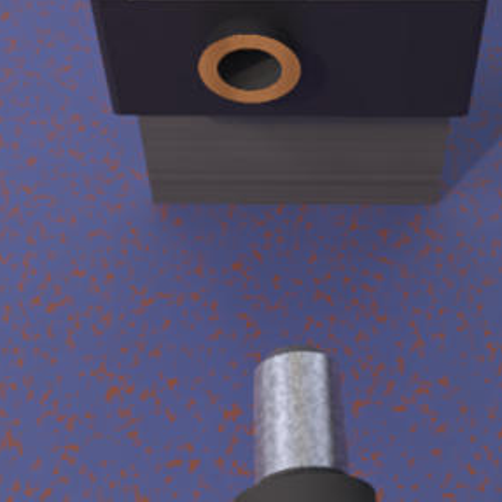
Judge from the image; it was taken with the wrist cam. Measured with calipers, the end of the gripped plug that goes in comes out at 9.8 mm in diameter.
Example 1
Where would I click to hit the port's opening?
(249, 69)

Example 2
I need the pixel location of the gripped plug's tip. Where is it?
(296, 359)

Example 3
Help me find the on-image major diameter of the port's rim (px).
65 px

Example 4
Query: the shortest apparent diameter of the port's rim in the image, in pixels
43 px

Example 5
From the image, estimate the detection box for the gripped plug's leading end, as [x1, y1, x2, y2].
[266, 344, 325, 373]

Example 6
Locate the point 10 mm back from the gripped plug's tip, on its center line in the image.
(301, 457)

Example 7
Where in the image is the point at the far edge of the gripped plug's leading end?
(294, 373)

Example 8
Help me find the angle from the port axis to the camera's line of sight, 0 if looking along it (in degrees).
50°

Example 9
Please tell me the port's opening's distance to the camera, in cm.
14.2 cm

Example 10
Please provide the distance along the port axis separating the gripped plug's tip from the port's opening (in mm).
44.3 mm

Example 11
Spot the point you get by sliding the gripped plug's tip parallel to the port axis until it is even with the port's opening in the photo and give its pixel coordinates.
(301, 59)

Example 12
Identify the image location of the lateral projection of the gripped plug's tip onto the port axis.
(226, 368)

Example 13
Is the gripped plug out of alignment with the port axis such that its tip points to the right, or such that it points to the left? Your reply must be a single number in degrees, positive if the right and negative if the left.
-4

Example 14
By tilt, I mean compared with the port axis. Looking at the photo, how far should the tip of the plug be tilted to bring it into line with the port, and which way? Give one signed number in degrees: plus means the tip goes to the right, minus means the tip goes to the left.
4°

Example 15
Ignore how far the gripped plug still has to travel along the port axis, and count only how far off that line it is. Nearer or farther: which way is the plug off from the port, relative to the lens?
Nearer

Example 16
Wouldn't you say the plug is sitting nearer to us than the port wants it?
Yes

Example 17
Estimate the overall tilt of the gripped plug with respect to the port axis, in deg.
4°
